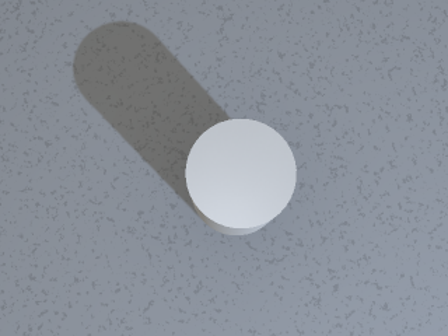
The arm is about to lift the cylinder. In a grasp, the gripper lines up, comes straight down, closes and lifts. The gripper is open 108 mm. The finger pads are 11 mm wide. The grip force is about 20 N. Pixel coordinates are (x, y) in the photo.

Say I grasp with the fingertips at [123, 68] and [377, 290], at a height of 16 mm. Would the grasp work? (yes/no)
yes
